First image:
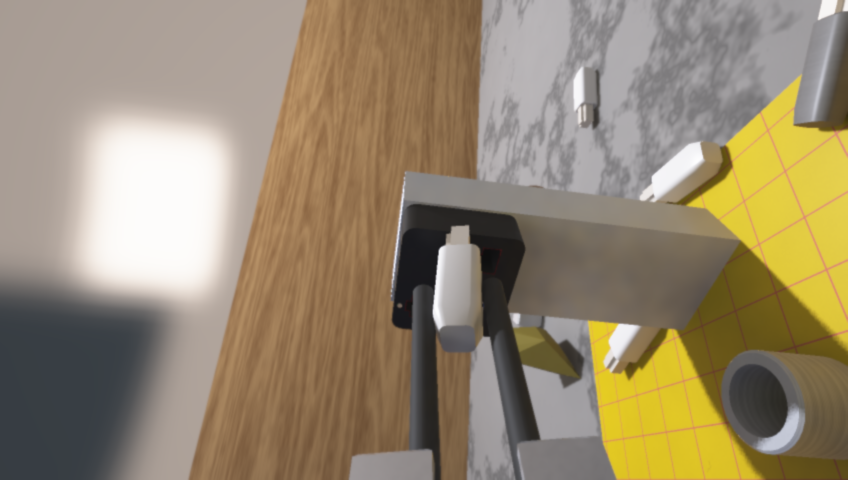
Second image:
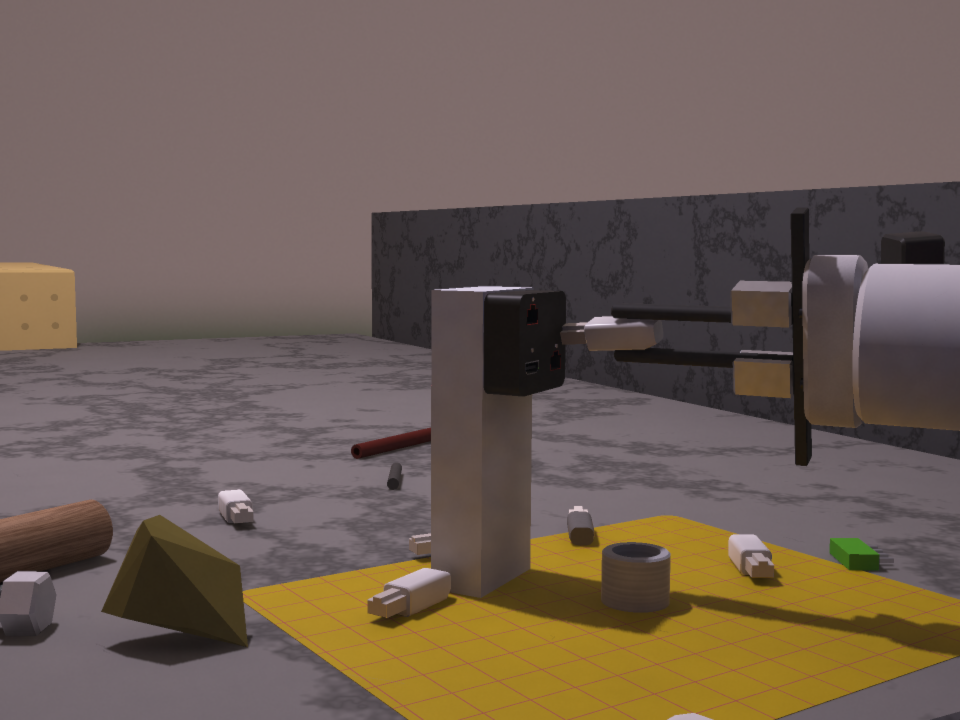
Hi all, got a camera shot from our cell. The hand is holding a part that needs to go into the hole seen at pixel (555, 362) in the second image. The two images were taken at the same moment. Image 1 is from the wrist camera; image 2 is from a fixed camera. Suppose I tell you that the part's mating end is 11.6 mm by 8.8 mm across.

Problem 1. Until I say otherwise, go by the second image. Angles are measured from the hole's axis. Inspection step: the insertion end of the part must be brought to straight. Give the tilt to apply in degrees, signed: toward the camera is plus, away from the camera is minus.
3.6°

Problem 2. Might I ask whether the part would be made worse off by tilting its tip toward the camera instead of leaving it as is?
No

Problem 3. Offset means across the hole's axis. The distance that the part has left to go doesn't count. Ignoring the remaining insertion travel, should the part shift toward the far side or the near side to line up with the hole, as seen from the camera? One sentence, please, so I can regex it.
It should shift toward the near side.

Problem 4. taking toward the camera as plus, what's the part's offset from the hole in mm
-8.6 mm

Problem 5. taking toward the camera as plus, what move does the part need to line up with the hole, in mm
+8.6 mm

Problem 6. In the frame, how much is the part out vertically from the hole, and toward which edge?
14.3 mm, toward the top edge

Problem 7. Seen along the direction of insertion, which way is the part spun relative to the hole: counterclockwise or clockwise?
It's spun counterclockwise.

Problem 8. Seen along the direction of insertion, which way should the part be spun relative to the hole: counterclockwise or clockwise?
It should be spun clockwise.

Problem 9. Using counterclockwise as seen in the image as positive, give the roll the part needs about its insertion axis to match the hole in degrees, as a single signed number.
-14.8

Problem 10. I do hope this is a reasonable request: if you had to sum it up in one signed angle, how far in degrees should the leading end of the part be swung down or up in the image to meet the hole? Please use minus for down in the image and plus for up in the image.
+4.4°

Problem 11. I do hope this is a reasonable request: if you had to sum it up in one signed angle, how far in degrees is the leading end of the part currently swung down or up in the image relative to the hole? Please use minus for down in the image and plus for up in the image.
-4.4°

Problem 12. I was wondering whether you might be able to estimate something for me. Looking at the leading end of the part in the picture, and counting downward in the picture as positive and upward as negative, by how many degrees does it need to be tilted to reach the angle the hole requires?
-4.4°
